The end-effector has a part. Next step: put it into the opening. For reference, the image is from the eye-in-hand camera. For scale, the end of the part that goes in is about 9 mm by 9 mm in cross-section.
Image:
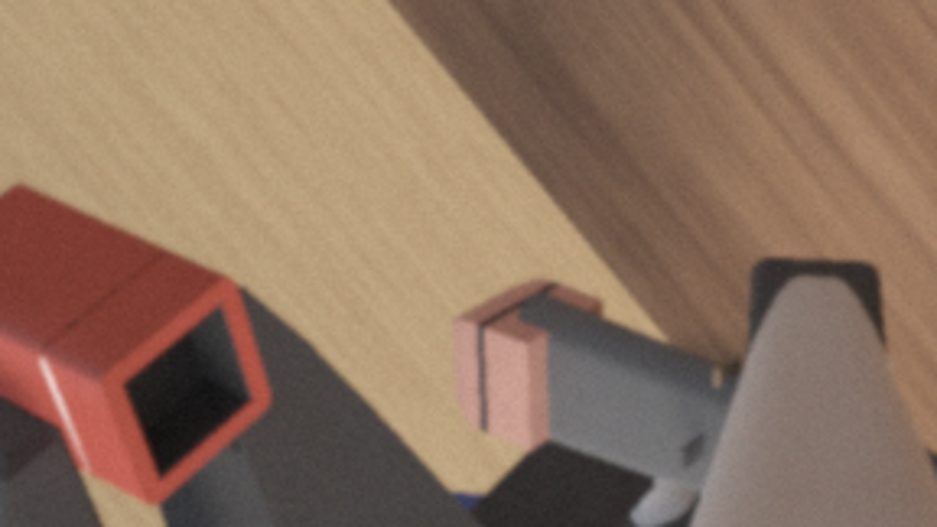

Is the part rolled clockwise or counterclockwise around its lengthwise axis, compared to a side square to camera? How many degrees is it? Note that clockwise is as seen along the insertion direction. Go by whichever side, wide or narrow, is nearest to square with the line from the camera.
36° counterclockwise
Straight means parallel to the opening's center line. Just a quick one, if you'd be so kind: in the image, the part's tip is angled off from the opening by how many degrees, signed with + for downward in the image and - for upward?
+2°
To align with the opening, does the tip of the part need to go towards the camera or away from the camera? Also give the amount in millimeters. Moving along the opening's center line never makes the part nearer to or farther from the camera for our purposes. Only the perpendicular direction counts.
4.9 mm towards
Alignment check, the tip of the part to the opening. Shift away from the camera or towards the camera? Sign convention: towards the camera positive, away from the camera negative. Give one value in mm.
4.9
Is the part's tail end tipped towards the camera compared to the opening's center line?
yes
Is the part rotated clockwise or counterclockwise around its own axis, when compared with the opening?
clockwise
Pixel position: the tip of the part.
(483, 342)
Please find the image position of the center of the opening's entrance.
(190, 392)
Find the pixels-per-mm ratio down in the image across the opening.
12.8
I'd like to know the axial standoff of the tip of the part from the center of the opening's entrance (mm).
19.3
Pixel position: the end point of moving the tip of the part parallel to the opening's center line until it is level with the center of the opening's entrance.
(297, 260)
